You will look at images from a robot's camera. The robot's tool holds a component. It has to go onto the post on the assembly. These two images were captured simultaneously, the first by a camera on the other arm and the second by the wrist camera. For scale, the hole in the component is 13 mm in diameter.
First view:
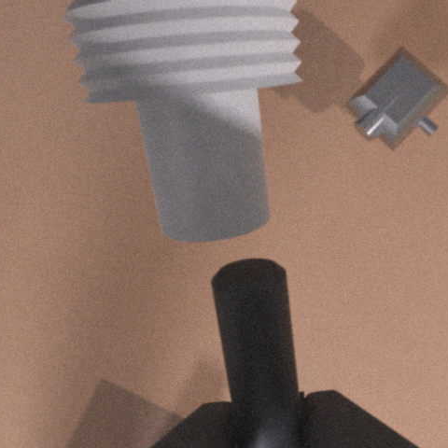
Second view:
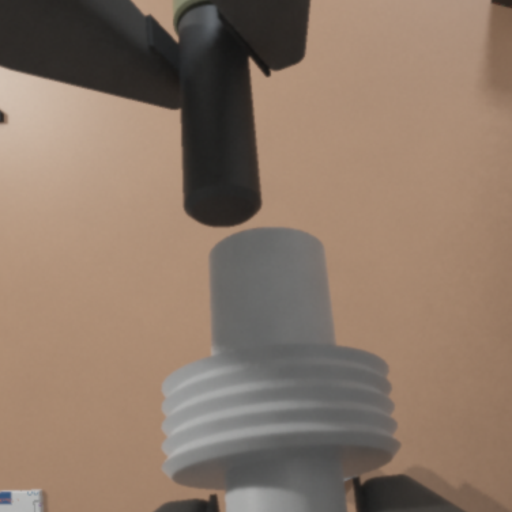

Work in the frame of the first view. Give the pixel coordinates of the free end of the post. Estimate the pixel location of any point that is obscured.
(247, 269)
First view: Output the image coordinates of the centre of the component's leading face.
(216, 223)
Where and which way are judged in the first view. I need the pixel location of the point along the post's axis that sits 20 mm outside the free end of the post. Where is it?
(230, 141)
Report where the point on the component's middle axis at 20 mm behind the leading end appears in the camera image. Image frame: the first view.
(196, 94)
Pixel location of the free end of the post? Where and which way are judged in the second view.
(223, 211)
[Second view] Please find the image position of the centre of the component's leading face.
(267, 255)
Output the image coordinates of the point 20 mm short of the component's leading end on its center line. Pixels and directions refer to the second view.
(276, 380)
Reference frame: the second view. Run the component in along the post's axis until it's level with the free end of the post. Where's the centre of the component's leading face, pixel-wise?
(263, 217)
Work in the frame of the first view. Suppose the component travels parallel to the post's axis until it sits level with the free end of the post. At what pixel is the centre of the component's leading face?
(222, 261)
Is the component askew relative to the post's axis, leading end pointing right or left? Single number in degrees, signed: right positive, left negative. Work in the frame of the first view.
0
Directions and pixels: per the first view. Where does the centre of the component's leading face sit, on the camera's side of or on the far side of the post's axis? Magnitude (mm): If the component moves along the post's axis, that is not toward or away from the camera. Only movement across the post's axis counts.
5.4 mm to the far side
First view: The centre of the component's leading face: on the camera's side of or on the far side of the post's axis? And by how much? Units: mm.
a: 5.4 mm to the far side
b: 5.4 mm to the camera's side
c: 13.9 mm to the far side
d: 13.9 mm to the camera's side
a
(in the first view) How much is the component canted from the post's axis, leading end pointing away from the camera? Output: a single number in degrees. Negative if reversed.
1
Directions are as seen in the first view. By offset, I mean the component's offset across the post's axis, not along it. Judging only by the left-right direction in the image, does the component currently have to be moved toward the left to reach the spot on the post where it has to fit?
No
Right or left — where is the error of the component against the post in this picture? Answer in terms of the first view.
Left
